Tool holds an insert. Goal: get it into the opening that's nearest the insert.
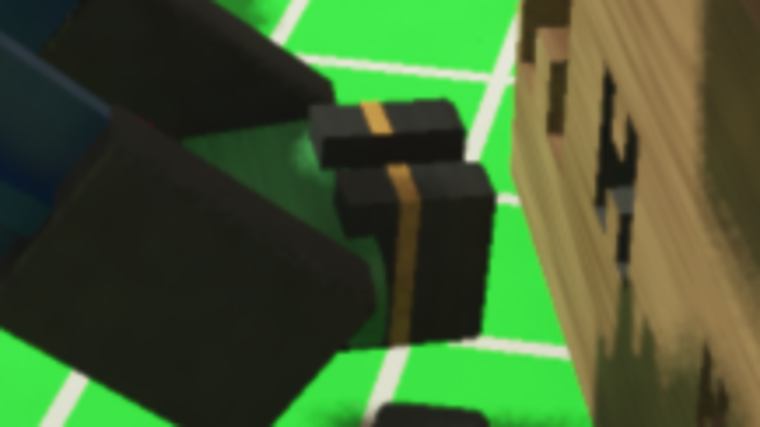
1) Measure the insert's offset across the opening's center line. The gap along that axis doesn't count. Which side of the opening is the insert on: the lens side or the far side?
the lens side
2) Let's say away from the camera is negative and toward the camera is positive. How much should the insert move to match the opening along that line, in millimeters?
-7.0 mm
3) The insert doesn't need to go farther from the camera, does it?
Yes, it does.
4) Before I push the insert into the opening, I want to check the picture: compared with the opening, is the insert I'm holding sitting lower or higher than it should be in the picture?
lower
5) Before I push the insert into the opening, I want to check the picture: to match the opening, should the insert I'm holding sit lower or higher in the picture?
higher
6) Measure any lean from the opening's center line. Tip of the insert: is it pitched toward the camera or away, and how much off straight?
Away, 7°
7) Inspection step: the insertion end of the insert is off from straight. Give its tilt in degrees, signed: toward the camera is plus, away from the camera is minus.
-7°
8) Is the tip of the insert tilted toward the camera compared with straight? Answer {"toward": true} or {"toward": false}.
{"toward": false}
